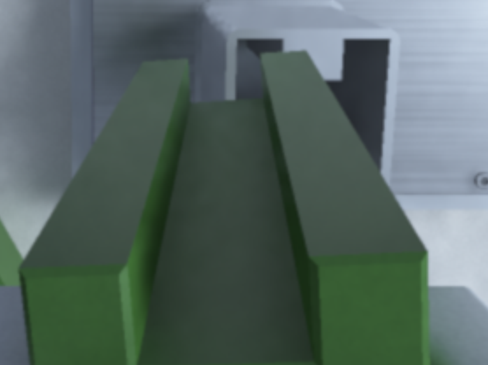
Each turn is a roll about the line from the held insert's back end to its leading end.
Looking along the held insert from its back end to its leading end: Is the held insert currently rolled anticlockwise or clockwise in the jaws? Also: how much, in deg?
5° anticlockwise
